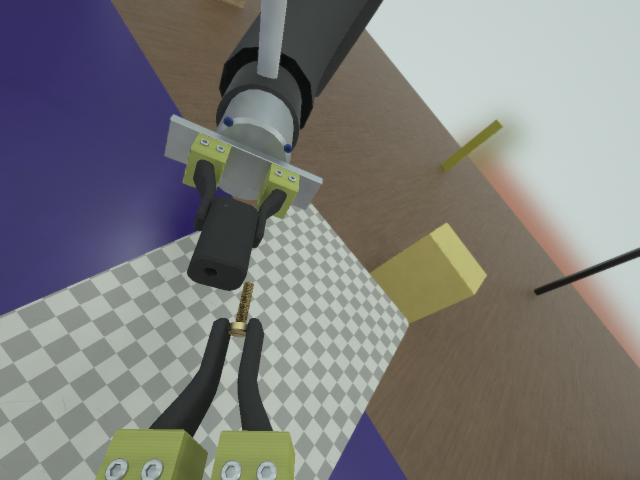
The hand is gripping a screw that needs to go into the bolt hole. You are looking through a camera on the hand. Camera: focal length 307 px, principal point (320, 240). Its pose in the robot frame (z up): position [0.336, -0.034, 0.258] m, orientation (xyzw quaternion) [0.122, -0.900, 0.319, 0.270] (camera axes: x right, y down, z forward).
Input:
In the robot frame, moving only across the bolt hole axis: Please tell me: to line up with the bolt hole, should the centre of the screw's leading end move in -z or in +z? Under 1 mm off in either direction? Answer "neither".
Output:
-z
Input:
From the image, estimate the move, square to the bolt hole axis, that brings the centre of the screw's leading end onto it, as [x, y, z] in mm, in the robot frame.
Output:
[14.1, 0.7, -6.1]
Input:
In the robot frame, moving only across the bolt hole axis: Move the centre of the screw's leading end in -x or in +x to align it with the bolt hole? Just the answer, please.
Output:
+x
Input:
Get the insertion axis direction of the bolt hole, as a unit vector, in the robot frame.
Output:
[0.00, -0.99, -0.11]
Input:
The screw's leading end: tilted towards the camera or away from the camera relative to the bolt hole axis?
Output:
Towards
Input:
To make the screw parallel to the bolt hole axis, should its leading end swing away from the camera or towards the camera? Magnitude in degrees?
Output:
Away, 7.6°
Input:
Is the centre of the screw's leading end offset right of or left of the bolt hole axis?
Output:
Right
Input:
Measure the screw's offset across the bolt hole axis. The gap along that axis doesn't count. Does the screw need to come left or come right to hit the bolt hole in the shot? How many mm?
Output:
Left, 15.2 mm
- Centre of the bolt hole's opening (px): (210, 273)
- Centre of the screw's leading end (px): (249, 284)
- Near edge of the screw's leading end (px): (249, 281)
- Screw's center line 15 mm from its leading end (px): (241, 320)
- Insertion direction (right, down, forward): [-0.02, -0.71, 0.71]
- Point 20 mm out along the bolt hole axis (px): (196, 318)
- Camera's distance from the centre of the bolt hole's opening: 12.7 cm
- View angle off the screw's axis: 61.4°
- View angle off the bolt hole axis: 53.3°
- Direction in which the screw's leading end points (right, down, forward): [0.05, -0.78, 0.62]
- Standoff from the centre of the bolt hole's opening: 3.3 mm
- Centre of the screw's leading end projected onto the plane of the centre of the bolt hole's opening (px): (250, 277)
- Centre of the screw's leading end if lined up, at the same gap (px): (207, 279)
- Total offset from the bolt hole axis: 15.3 mm
